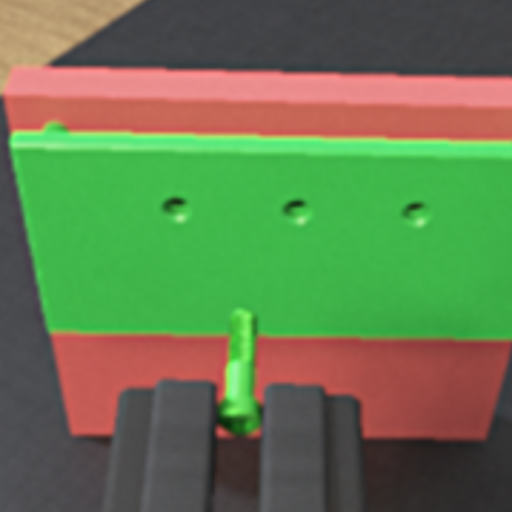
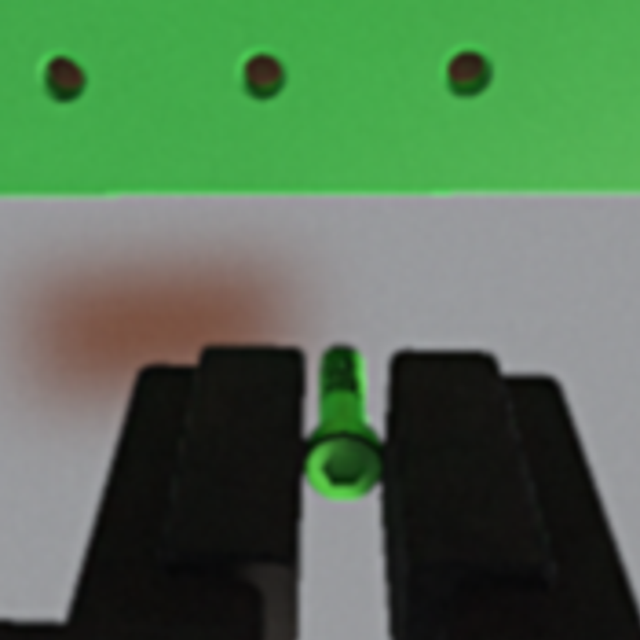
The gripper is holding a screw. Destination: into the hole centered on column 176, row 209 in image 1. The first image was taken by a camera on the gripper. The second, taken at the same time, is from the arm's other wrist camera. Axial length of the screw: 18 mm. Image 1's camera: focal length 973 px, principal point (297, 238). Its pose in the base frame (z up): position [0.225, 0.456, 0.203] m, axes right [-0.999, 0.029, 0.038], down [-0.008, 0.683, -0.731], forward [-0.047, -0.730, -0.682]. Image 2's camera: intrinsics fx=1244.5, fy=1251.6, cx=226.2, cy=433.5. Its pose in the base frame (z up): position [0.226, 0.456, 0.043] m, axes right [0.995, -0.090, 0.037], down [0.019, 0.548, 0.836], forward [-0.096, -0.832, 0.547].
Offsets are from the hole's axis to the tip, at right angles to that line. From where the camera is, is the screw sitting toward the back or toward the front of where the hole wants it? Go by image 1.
front
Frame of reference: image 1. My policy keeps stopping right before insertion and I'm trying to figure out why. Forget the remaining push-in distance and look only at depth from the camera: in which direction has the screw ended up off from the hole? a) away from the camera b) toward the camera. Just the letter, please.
b
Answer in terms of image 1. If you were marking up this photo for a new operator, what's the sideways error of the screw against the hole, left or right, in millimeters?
Right, 12.2 mm
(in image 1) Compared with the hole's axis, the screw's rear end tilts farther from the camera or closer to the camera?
farther
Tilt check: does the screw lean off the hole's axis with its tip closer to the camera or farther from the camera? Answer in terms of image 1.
closer
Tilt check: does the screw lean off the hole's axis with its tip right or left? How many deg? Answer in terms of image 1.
0.2° right
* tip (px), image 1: (244, 318)
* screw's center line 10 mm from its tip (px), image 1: (241, 375)
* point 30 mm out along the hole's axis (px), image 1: (162, 333)
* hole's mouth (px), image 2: (467, 71)
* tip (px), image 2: (341, 362)
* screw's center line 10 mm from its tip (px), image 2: (342, 418)
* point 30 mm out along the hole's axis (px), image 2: (497, 178)
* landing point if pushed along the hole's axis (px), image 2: (340, 191)
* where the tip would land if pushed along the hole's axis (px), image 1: (250, 152)
